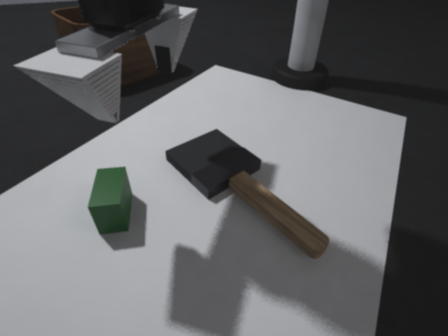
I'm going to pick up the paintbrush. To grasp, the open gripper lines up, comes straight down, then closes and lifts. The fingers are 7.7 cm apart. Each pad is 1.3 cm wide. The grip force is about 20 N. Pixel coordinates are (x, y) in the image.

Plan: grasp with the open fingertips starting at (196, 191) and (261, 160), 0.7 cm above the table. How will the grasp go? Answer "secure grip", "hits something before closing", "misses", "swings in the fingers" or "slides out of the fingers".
secure grip
